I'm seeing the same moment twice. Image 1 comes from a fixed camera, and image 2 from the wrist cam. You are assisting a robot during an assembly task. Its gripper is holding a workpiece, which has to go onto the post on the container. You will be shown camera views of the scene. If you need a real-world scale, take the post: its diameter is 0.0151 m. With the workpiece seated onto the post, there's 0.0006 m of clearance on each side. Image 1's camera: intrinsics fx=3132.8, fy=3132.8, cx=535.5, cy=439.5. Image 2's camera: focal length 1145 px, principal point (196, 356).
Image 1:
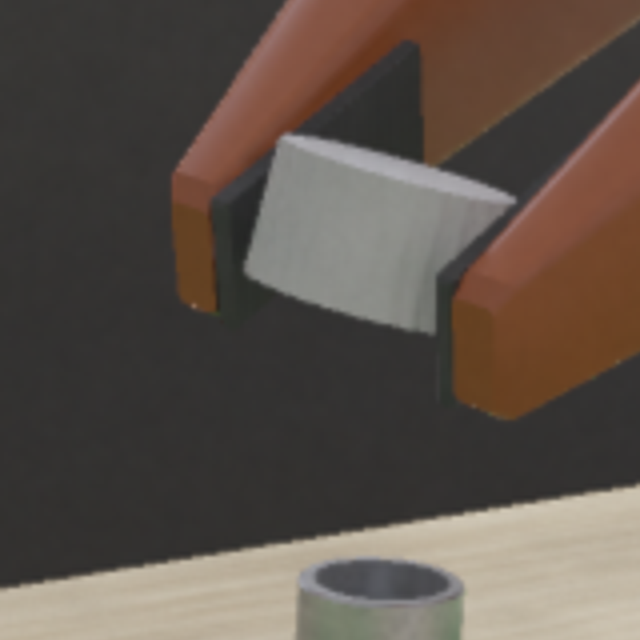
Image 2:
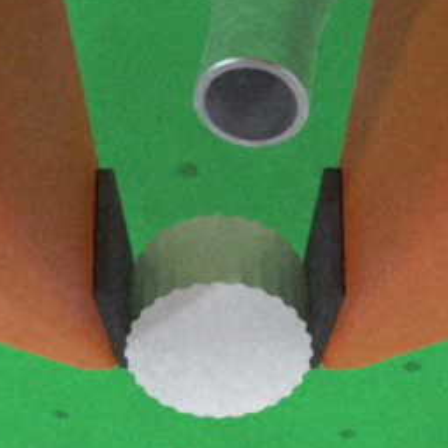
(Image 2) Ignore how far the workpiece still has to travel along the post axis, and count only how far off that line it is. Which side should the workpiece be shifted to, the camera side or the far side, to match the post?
The camera side, 5 mm.
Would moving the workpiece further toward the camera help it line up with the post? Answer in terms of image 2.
Yes
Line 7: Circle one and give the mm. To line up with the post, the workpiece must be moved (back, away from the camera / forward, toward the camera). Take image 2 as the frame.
Forward, toward the camera, 5 mm
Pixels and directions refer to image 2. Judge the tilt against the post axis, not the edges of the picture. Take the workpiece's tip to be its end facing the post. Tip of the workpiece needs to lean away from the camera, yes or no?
No
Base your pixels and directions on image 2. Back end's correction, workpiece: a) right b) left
b
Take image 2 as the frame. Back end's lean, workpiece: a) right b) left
a
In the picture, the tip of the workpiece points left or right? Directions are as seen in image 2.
left
